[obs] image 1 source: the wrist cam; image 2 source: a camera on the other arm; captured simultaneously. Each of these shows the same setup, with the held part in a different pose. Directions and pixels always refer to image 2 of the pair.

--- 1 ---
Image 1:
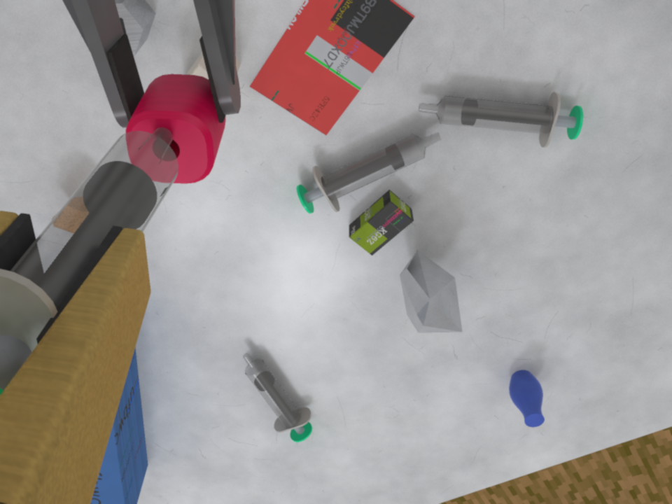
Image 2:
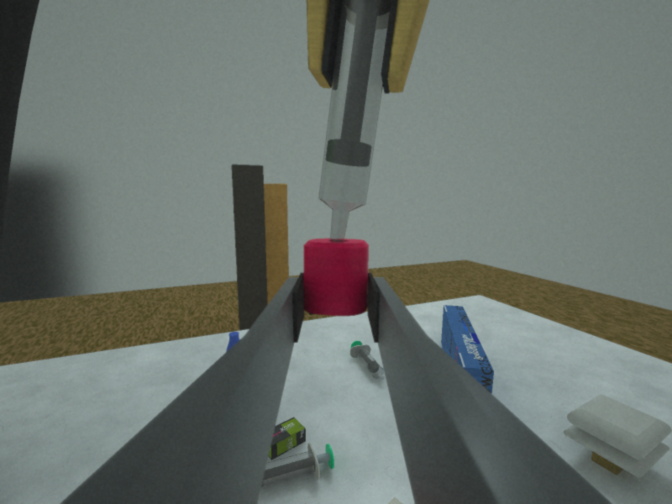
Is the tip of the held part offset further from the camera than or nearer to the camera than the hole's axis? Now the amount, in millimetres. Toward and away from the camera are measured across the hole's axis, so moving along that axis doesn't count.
Nearer, 4.1 mm

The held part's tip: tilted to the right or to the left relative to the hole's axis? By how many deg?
Left, 7°
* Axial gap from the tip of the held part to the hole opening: 0.4 mm

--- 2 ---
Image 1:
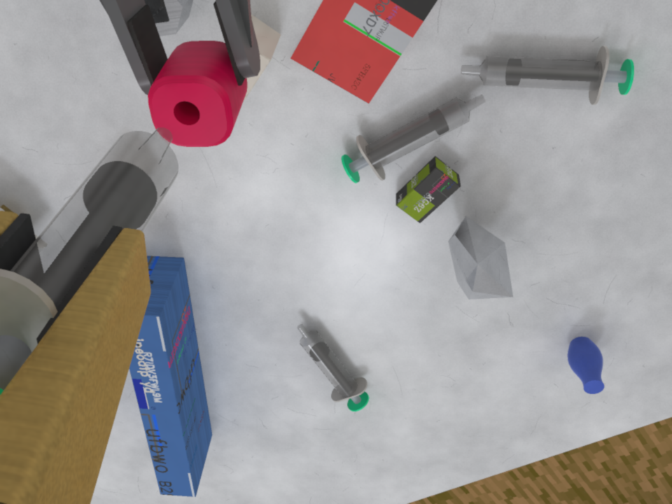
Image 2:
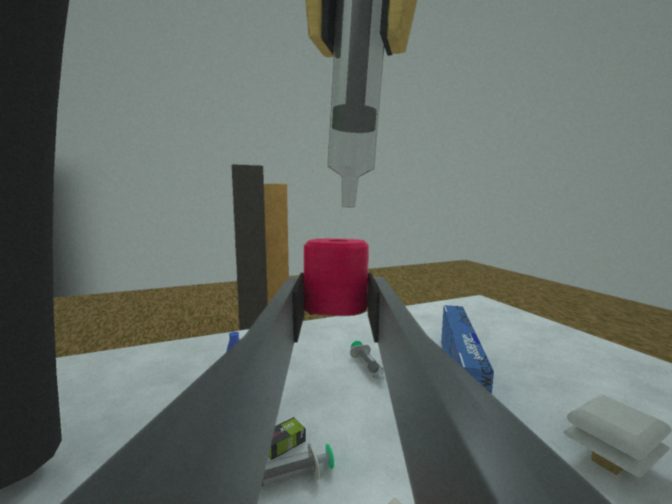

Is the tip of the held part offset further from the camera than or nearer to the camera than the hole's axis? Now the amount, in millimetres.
Nearer, 0.5 mm

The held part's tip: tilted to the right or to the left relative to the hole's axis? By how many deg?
Left, 3°
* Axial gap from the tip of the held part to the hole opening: 12.0 mm

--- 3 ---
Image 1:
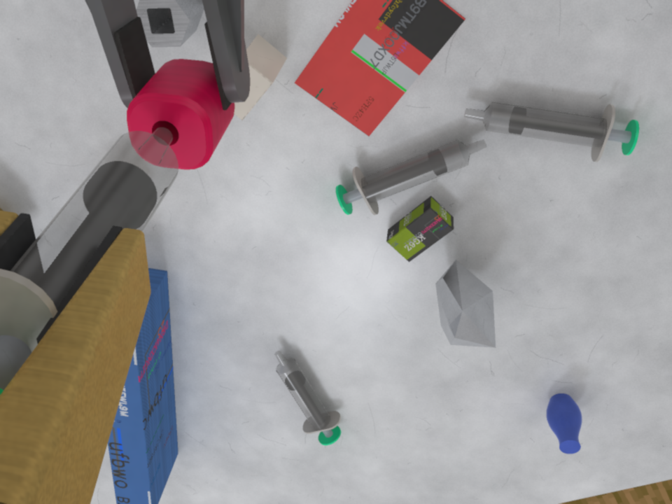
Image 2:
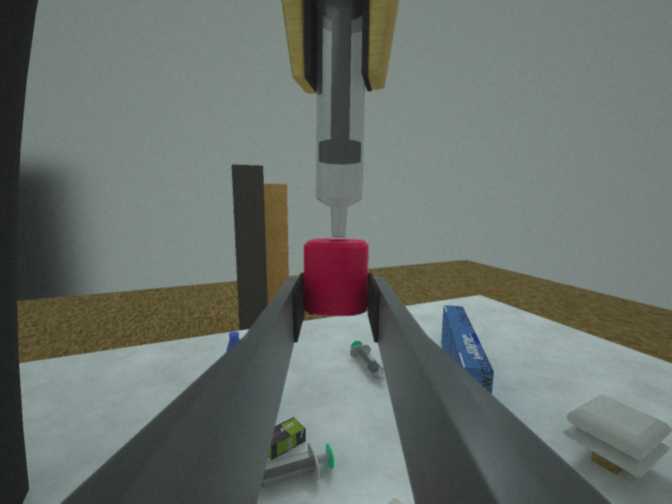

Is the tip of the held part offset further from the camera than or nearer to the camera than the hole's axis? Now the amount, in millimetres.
0.0 mm

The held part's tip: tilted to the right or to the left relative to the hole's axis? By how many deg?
0°
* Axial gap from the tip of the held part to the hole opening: 1.4 mm
